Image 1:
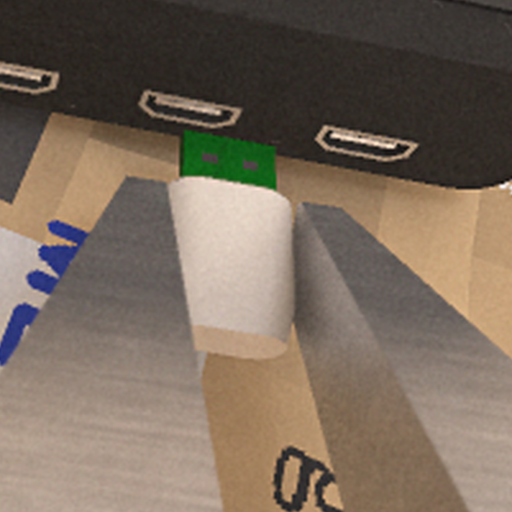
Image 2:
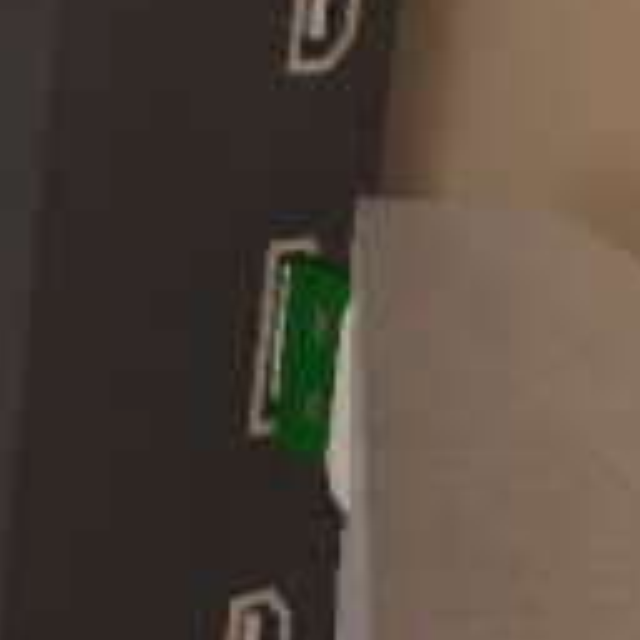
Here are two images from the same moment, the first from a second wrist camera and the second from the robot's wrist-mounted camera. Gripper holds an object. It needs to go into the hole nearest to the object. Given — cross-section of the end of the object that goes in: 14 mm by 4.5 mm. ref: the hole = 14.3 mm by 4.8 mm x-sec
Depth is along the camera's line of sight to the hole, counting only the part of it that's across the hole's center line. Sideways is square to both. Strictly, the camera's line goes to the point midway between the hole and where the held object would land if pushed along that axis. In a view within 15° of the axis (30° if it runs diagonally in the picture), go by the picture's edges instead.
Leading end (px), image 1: (225, 144)
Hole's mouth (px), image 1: (188, 110)
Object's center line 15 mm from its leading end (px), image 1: (225, 236)
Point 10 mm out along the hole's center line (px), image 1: (186, 164)
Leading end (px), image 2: (302, 342)
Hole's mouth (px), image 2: (290, 334)
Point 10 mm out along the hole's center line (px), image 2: (372, 377)
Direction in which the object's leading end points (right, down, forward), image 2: [-0.60, -0.14, 0.79]
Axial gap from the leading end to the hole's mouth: 10.1 mm
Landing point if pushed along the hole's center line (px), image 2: (220, 299)
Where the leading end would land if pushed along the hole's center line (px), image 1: (225, 89)
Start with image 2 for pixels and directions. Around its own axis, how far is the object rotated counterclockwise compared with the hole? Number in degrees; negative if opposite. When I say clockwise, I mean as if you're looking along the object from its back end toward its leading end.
0
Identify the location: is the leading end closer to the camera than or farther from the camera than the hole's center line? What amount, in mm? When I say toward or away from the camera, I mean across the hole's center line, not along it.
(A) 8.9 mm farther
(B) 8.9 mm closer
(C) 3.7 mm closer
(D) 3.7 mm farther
B
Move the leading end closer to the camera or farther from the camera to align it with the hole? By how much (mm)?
8.9 mm farther
